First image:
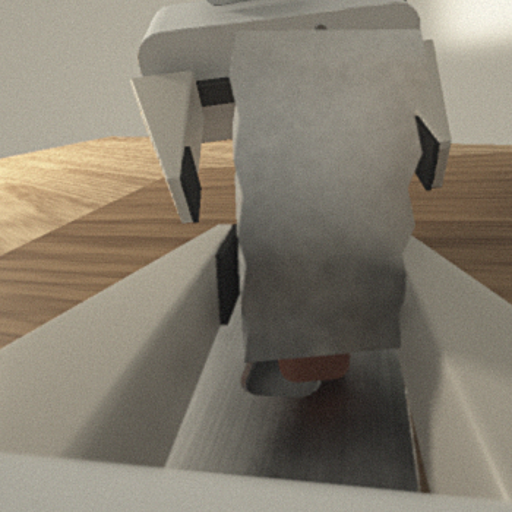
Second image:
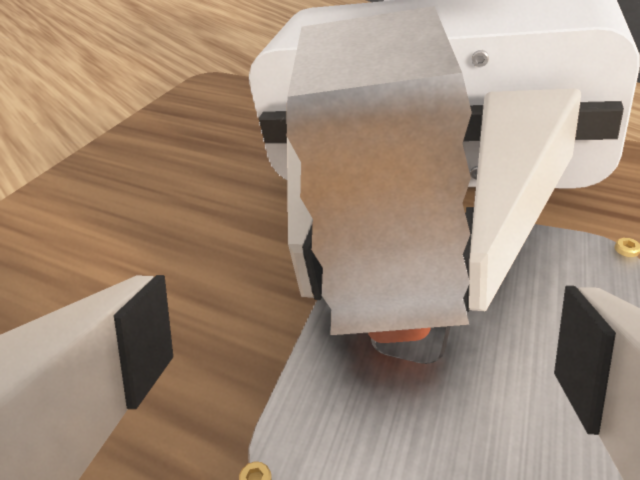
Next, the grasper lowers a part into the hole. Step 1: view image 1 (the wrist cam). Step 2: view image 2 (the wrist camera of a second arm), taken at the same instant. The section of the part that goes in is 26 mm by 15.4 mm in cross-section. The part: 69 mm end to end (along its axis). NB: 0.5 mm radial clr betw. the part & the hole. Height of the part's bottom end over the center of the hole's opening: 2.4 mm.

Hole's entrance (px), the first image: (287, 351)
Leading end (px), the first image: (306, 343)
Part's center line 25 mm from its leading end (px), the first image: (307, 248)
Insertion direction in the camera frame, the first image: [0.12, 0.95, 0.29]
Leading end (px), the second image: (396, 305)
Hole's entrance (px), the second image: (415, 316)
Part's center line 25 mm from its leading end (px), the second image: (388, 230)
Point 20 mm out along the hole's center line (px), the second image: (420, 259)
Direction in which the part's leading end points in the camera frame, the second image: [0.16, 0.77, 0.61]
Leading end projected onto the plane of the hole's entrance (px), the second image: (396, 311)
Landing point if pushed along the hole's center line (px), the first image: (307, 351)
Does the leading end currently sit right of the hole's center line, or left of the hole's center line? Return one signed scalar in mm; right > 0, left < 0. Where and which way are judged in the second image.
-5
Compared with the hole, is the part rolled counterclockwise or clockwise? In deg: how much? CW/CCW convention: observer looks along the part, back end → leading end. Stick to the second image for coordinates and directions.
Counterclockwise, 17°
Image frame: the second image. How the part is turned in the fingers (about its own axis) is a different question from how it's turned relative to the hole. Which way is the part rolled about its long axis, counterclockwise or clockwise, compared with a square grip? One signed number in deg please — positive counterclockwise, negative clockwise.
13
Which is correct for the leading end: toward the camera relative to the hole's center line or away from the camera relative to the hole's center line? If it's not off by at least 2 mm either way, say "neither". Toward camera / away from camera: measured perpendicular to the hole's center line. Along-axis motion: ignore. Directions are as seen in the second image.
neither
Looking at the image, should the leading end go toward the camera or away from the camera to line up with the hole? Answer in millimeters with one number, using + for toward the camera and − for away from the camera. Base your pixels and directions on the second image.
1
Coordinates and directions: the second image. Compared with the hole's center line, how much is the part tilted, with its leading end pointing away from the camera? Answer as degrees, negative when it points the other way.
-1
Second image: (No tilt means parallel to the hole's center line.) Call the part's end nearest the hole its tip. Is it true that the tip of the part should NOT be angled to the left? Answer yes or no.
no
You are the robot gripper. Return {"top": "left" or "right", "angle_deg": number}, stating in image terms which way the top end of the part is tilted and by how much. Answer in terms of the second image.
{"top": "left", "angle_deg": 6}
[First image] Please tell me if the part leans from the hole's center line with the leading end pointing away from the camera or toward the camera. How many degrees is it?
Away, 1°
